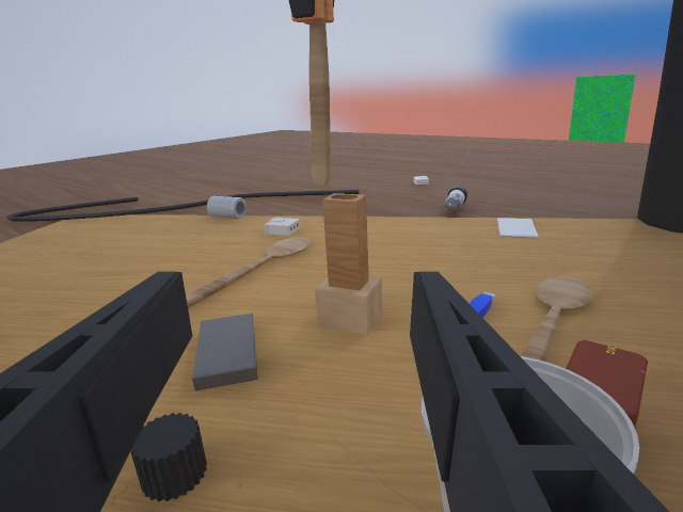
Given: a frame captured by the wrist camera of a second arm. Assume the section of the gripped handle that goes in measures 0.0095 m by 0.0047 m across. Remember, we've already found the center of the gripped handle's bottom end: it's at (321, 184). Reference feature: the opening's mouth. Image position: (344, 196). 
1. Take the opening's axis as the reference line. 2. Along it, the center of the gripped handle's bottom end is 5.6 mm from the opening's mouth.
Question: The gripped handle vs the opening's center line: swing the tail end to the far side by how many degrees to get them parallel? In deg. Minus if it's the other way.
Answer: 1

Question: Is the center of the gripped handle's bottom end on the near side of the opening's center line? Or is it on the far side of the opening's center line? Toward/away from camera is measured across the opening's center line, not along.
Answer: far side

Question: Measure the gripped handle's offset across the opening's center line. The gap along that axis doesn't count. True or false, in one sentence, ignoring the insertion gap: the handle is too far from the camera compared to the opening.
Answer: True, it is too far from the camera.

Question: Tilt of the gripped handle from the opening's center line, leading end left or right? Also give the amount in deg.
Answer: left, 2 degrees

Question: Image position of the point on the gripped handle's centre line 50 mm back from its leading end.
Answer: (318, 72)

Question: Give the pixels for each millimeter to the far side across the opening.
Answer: 0.5

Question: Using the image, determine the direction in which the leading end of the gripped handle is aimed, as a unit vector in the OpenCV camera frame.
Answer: [0.00, 0.93, 0.37]

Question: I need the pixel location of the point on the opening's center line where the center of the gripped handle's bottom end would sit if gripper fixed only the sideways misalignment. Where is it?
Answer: (343, 185)

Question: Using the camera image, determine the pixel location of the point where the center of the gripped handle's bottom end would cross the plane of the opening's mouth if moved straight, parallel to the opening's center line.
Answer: (322, 195)

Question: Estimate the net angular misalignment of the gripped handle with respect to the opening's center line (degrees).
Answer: 3 degrees
